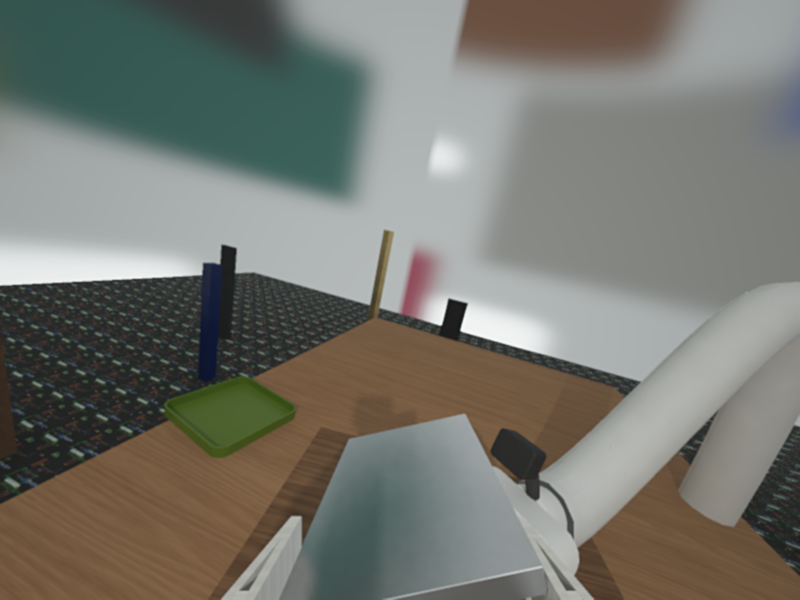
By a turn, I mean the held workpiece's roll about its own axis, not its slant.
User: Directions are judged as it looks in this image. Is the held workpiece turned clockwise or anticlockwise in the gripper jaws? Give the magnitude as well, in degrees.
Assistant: 13 degrees anticlockwise
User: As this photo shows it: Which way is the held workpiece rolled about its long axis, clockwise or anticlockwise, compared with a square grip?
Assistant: Anticlockwise
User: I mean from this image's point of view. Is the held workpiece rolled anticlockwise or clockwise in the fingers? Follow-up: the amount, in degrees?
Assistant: 13 degrees anticlockwise
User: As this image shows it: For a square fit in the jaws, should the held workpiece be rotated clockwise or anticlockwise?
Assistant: Clockwise
